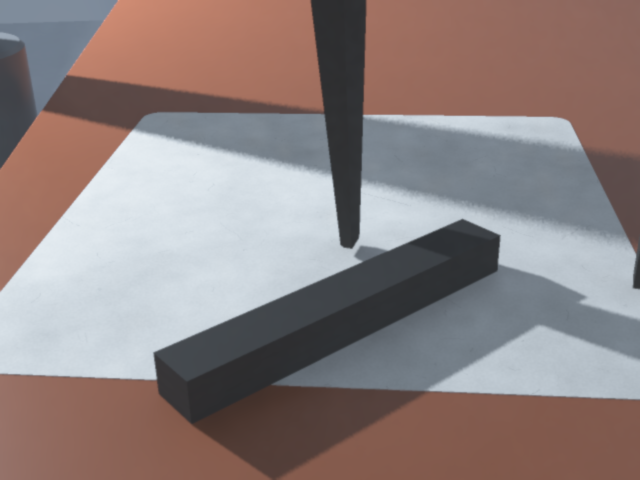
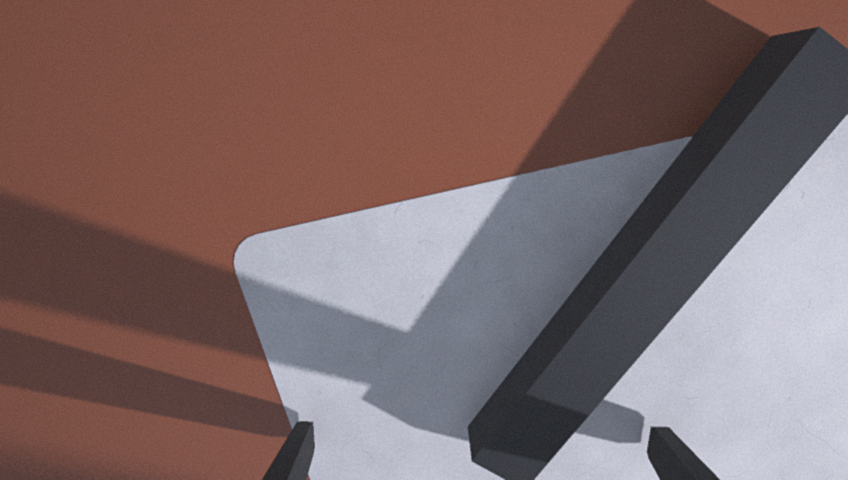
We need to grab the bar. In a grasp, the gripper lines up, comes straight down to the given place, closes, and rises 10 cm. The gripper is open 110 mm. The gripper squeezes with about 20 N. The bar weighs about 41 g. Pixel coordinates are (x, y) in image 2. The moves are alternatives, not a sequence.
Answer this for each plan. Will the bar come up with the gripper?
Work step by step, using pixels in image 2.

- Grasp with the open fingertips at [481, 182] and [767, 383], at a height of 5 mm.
Way in: clear.
The fingers overlap it by 11 mm from their tips.
Width at the pads: 19 mm
Once gripped, the pads press on it head-on.
Weight: about 41 g
Center of mass: [638, 281], 3 mm horizontally from the middle of where it's gripped
The pads can hold that.
Answer: Yes

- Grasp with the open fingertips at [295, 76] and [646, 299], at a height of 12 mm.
Way in: a finger hits the bar at [664, 289].
Answer: No

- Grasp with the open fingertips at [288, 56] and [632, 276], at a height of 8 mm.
Way in: a finger hits the bar at [656, 271].
Answer: No
